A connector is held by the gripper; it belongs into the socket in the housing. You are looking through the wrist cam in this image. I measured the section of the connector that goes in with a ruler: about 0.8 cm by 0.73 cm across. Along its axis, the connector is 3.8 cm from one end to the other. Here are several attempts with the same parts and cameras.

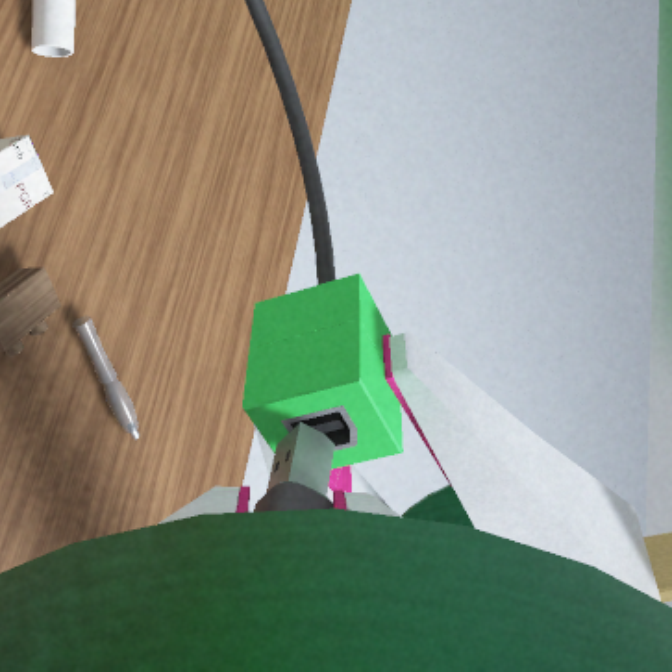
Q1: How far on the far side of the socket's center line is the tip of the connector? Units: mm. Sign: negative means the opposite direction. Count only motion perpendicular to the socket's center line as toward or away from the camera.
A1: 1.8

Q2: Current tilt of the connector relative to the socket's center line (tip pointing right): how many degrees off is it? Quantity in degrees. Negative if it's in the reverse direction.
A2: 7

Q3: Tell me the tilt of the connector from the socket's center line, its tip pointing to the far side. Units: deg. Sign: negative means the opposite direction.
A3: -1

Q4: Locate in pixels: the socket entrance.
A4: (323, 432)

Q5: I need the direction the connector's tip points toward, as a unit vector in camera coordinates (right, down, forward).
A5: [0.16, -0.59, 0.79]

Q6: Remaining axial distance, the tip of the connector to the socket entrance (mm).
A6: 0.7 mm

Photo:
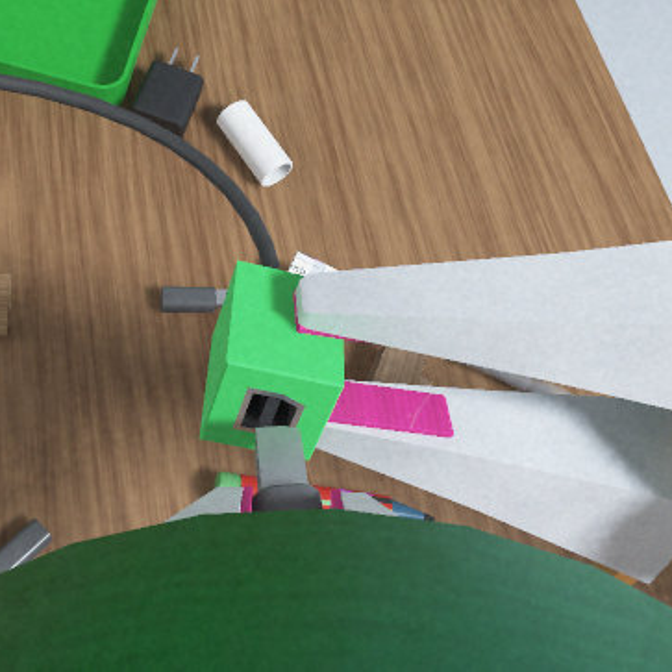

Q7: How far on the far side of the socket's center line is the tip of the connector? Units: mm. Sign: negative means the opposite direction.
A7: 1.5

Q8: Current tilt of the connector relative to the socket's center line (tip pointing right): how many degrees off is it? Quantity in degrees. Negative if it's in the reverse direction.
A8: -8

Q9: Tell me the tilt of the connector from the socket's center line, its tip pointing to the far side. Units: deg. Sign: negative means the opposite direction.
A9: -2

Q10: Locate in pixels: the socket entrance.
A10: (269, 414)

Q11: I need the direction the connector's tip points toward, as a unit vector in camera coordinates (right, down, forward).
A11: [-0.12, -0.62, 0.78]

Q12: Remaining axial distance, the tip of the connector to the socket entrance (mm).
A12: 4.0 mm

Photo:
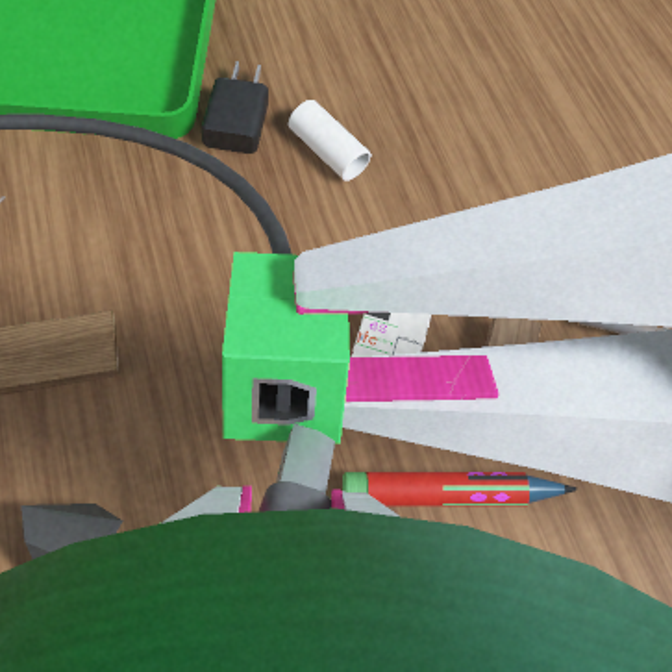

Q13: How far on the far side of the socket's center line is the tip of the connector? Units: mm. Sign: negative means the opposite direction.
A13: 8.1

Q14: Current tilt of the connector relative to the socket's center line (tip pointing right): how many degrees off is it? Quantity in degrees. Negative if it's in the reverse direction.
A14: 9

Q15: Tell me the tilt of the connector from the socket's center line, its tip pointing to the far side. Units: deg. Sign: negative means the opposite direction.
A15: 0

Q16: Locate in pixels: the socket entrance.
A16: (283, 402)

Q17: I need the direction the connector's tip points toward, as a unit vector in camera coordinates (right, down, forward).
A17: [0.18, -0.57, 0.80]

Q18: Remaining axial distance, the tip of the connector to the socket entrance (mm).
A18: 1.6 mm

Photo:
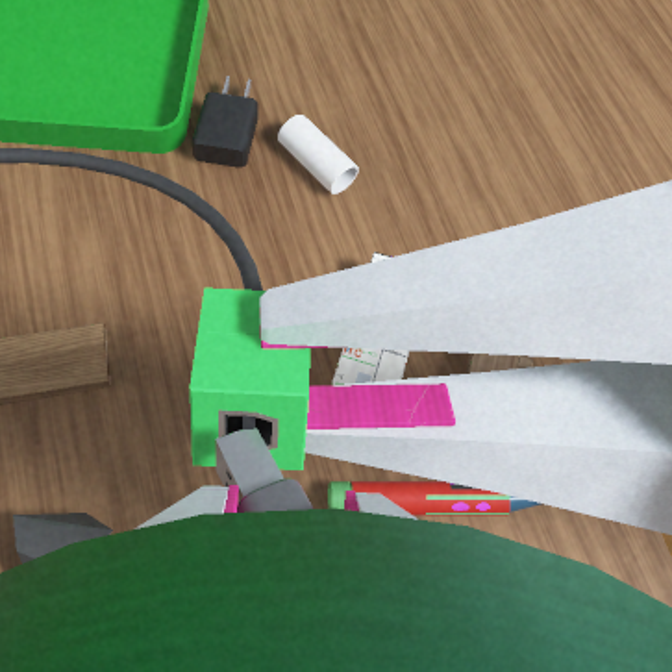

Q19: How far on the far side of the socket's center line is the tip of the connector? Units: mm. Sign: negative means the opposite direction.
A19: -4.1

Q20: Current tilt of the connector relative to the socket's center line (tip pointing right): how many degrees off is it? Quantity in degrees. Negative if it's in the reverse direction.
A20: -27

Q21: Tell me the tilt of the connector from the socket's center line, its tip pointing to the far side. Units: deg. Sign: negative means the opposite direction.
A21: 0

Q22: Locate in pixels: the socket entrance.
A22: (248, 432)

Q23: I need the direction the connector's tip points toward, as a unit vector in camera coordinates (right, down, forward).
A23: [-0.44, -0.57, 0.70]

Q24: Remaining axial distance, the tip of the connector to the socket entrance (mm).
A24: 6.1 mm

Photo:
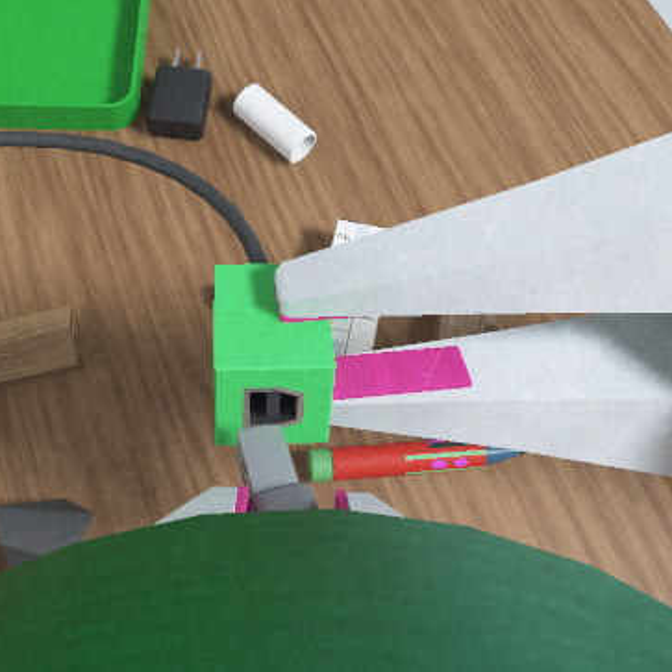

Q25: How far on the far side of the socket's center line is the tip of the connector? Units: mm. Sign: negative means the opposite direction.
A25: 0.2

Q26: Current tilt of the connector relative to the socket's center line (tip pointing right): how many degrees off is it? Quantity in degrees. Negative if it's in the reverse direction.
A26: -12

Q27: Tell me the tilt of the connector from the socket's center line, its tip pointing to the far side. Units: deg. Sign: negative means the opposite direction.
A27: -5

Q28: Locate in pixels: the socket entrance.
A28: (273, 408)

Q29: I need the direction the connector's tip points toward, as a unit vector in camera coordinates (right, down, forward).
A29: [-0.28, -0.65, 0.70]

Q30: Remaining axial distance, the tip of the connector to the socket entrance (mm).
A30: 5.7 mm

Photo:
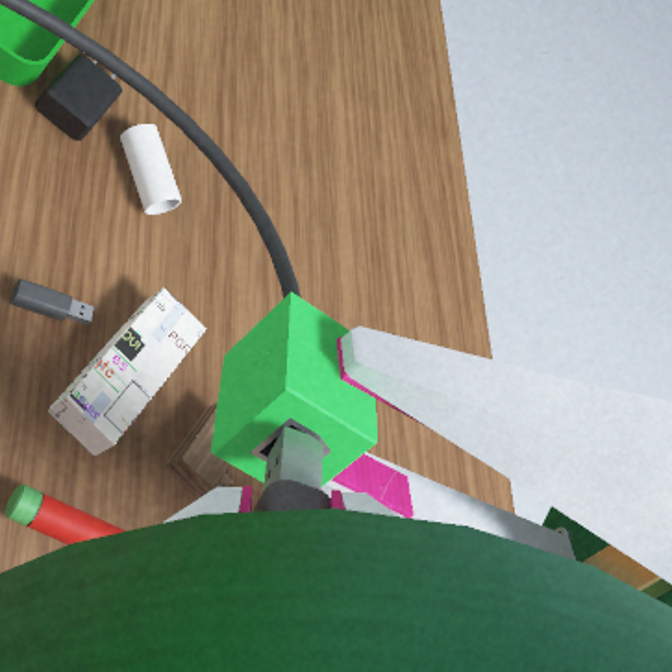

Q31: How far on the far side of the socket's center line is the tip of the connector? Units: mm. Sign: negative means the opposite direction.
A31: -1.8

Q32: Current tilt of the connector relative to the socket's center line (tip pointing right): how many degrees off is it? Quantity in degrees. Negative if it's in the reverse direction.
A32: 2

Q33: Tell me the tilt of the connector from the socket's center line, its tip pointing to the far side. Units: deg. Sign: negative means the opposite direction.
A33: 1

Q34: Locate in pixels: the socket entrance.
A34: (293, 449)

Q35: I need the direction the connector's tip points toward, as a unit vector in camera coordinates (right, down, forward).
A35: [0.05, -0.50, 0.86]

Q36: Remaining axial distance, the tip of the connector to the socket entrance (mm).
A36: 1.3 mm

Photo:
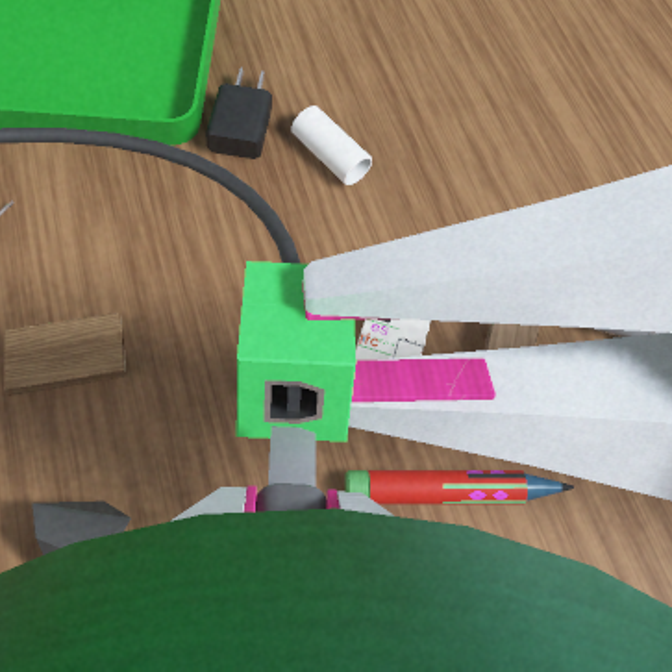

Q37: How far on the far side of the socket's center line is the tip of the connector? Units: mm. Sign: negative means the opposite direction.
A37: 0.0

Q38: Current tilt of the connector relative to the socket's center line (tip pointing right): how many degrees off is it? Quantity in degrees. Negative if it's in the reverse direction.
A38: 0

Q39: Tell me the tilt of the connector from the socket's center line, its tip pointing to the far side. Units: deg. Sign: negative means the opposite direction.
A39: 0

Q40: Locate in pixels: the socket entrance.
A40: (293, 402)

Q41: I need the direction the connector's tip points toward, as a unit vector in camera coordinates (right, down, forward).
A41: [0.02, -0.59, 0.81]

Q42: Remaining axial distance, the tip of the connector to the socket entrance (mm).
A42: 8.2 mm

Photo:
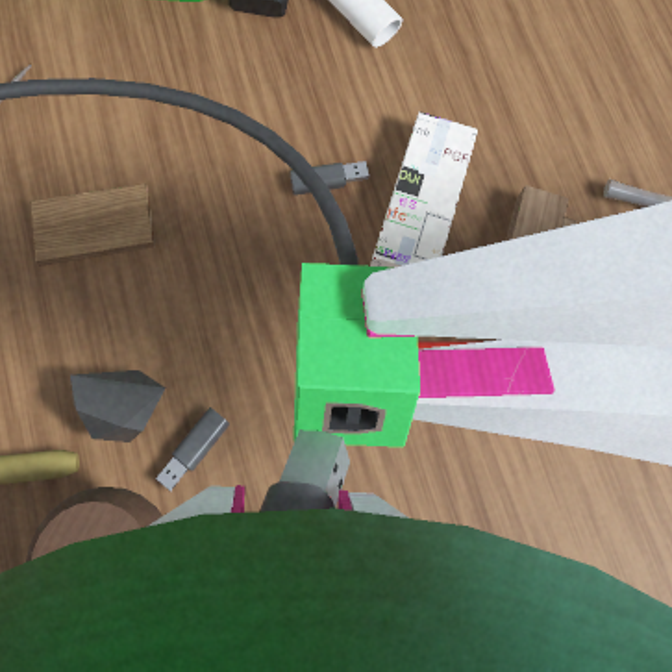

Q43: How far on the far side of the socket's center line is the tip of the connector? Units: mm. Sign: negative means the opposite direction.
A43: -0.5

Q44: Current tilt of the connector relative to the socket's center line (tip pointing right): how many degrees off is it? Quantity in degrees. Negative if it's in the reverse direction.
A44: 15

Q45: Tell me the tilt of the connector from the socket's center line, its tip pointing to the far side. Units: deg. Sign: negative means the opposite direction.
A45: 15

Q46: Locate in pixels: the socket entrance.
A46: (353, 419)

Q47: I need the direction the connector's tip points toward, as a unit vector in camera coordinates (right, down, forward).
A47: [0.29, -0.54, 0.79]

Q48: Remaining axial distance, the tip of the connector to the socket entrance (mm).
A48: 5.3 mm
